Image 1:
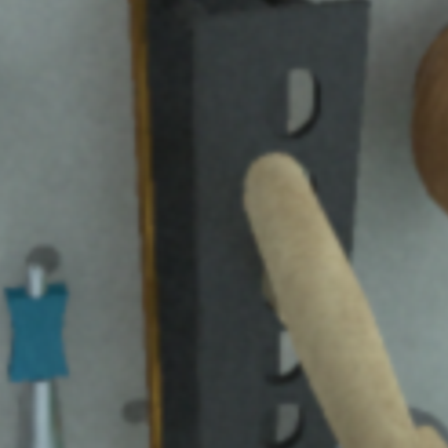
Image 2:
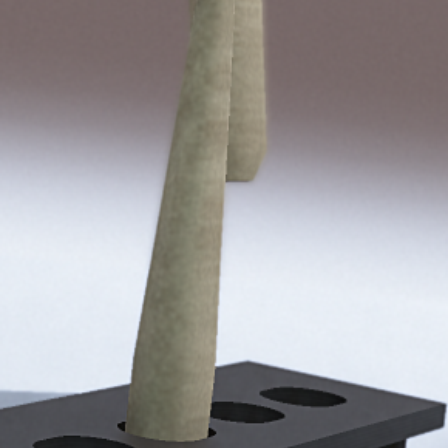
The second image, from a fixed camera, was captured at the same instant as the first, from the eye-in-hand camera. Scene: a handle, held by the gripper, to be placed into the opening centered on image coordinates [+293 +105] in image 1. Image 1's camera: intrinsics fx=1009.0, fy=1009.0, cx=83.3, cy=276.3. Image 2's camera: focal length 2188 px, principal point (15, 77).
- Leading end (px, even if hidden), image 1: (268, 178)
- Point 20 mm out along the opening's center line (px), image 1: (339, 149)
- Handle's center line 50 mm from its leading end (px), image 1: (344, 358)
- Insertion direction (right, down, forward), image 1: [-0.19, -0.49, 0.85]
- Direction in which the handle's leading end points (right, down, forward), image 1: [0.00, -0.47, 0.88]
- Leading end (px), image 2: (231, 181)
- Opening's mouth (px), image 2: (303, 396)
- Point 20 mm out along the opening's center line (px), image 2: (321, 245)
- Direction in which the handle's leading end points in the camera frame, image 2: [0.02, 1.00, -0.09]
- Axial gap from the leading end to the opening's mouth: 26.4 mm
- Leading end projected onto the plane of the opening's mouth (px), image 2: (209, 376)
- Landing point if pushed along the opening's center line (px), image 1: (215, 117)
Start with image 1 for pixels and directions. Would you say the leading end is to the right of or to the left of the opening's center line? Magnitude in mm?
Left, 14.0 mm
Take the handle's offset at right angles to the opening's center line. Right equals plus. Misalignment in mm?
-14.0 mm
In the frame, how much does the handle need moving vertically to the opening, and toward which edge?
1.1 mm, toward the top edge
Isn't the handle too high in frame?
No
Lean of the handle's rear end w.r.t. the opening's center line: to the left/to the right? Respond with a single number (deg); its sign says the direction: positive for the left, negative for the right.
11.0
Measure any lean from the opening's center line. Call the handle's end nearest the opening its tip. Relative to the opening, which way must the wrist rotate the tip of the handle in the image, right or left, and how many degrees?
Left, 11.0 degrees
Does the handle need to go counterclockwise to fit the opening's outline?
Yes
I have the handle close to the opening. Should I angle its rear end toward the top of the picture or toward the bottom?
Bottom
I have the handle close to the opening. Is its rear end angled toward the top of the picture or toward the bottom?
Top
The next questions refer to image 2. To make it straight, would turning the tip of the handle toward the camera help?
No
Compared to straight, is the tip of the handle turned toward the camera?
Yes
